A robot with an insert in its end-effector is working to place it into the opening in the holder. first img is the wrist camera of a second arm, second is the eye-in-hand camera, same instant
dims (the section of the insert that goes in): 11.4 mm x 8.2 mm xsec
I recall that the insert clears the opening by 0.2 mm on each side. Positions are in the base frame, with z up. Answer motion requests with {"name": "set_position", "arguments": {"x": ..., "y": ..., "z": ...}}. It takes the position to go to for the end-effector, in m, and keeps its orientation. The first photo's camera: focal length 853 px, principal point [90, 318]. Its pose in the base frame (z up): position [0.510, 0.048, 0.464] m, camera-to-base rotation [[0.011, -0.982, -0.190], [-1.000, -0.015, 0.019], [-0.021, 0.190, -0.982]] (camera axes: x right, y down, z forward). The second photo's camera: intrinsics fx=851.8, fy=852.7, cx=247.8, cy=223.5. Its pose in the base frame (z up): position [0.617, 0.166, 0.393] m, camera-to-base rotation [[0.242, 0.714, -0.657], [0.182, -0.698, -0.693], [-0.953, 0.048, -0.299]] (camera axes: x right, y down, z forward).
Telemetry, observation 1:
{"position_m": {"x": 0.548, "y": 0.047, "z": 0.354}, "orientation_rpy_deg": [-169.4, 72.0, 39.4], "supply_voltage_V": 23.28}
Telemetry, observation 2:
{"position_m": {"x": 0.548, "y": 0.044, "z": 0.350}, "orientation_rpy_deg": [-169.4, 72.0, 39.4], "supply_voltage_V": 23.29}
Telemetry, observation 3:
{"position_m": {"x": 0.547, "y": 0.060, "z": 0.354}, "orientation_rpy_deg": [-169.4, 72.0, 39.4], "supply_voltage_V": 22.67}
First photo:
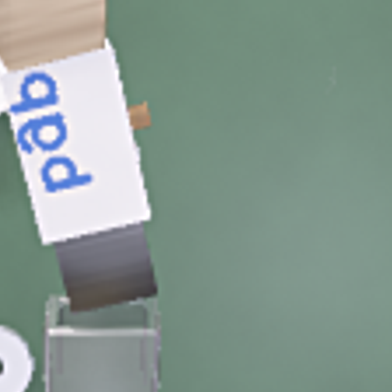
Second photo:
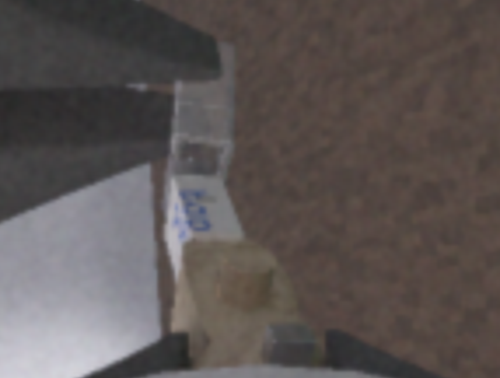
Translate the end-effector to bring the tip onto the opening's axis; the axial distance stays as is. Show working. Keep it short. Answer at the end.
Now at {"x": 0.547, "y": 0.060, "z": 0.354}
Move by {"x": 0.001, "y": 0.002, "z": -0.003}
x: 0.547 + 0.001 = 0.548
y: 0.060 + 0.002 = 0.062
z: 0.354 - 0.003 = 0.351
Final answer: {"name": "set_position", "arguments": {"x": 0.548, "y": 0.062, "z": 0.351}}
